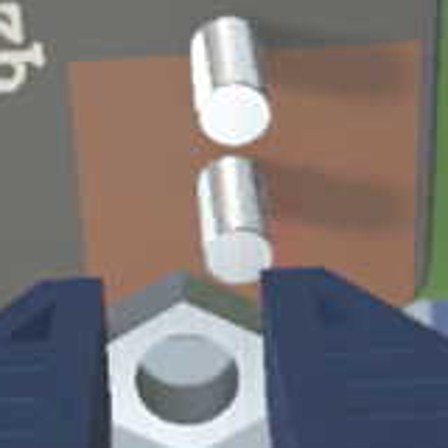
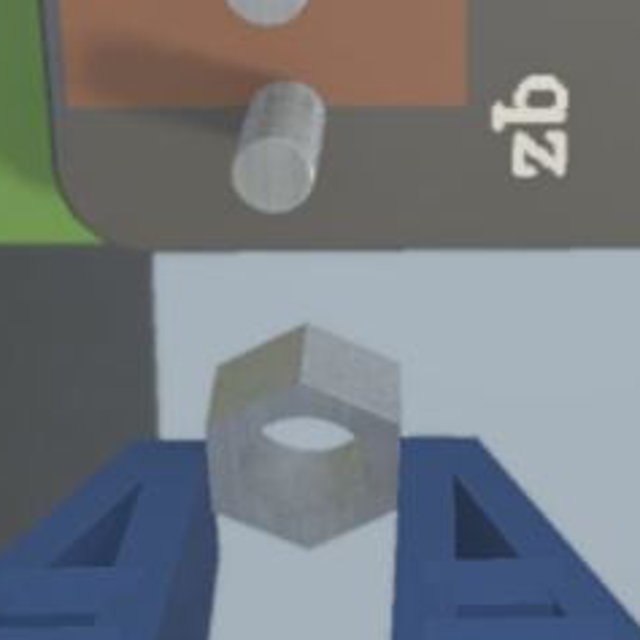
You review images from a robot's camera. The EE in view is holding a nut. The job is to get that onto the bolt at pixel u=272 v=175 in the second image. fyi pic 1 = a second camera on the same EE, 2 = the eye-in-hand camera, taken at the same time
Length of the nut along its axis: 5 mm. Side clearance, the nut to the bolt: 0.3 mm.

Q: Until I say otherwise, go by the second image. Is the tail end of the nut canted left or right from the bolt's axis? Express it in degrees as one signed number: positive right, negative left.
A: 2

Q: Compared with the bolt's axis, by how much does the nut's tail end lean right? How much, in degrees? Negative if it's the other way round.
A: 2

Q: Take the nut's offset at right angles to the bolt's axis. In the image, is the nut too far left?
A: No

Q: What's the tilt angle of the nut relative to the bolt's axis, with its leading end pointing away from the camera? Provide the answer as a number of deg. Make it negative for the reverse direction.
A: -9

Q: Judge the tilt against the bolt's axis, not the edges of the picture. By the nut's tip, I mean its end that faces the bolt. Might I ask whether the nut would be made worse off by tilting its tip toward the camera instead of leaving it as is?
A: Yes
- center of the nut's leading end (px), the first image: (184, 341)
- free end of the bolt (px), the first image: (234, 115)
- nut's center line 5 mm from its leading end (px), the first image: (187, 379)
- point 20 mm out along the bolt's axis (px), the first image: (251, 255)
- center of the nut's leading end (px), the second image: (311, 402)
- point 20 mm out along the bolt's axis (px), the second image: (238, 309)
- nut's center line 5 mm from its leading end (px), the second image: (304, 467)
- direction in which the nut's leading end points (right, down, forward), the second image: [-0.05, -0.47, 0.88]
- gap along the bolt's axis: 30.0 mm
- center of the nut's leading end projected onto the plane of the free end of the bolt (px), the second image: (343, 180)
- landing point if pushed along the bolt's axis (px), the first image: (172, 114)

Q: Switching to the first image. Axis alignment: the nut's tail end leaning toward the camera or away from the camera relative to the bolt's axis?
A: toward

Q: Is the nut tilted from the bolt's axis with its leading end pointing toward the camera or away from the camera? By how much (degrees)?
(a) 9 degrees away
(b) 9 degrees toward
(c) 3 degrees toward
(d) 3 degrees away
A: a
